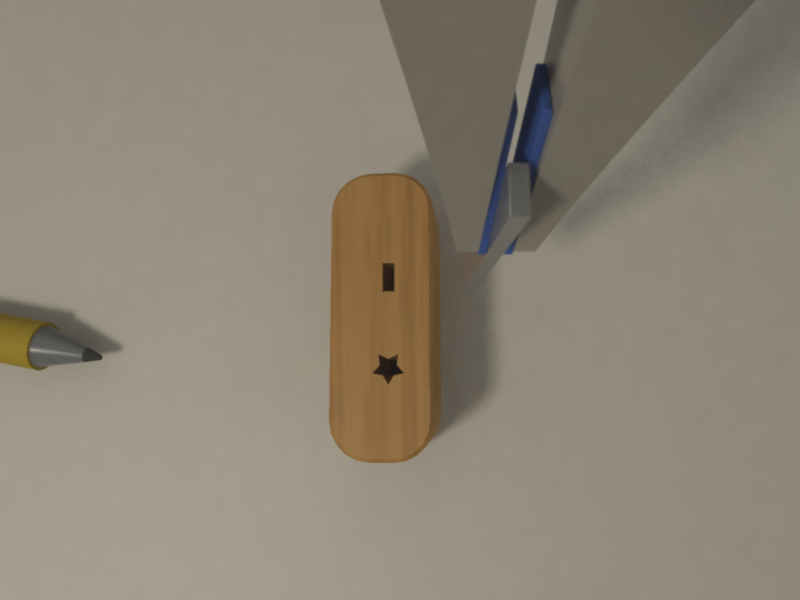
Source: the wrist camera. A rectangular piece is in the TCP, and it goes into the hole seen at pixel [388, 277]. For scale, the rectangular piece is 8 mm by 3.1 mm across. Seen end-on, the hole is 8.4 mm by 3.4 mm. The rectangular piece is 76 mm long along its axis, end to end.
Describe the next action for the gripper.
Tilt the rectangular piece's top 6.9° left, pivoting on its tip. Shift the rectangular piece 22 mm left and 4 mm up in the image. Then slide it straight in.
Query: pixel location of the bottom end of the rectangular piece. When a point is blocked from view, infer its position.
[465, 280]
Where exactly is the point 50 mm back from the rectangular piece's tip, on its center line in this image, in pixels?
[493, 233]
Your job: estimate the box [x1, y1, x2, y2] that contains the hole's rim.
[382, 262, 394, 291]
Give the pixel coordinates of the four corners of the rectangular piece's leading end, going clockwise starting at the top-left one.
[459, 264], [471, 264], [471, 295], [459, 295]
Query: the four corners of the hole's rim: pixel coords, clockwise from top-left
[382, 263], [394, 262], [394, 291], [382, 291]
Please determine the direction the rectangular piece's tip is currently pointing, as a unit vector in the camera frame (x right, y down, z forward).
[0.00, 0.14, 0.99]
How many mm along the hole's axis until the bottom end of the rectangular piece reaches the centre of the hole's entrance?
Unclear when looking along the axis: about 6 to 25 mm. A look from the side would help.
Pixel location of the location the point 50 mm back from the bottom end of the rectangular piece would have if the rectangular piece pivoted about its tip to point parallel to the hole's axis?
[459, 237]
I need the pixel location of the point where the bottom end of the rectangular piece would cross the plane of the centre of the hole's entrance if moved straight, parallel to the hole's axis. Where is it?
[466, 289]
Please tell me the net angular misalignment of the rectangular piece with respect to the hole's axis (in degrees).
7.0°
